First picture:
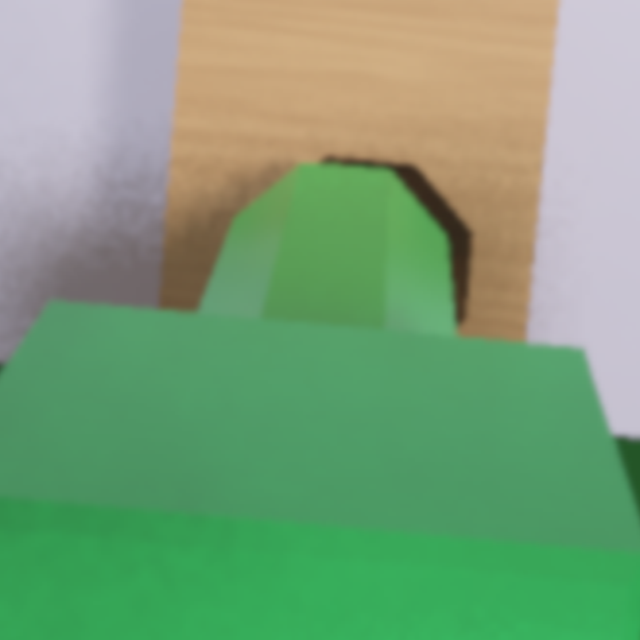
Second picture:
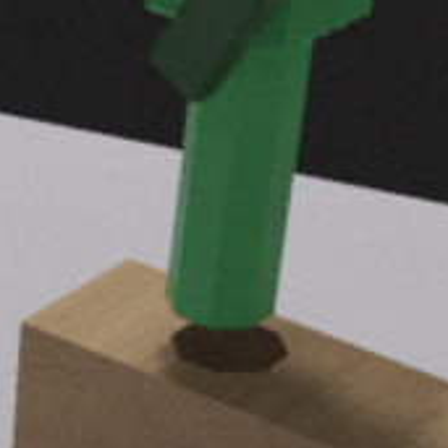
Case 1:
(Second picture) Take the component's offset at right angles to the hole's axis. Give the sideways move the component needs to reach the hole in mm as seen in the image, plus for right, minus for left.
+3.0 mm
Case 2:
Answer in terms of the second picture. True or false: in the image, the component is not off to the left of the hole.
False
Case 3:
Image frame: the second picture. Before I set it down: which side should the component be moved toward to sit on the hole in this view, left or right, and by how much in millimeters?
Right, 3.0 millimeters
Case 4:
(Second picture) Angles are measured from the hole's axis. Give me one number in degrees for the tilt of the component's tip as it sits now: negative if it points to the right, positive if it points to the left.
+2°
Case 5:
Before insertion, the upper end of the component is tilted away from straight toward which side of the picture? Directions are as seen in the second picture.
Right
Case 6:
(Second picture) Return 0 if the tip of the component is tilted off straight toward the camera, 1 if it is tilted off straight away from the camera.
0
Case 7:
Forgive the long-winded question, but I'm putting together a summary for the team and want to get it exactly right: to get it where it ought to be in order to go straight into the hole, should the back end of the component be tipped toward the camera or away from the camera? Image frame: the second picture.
Toward
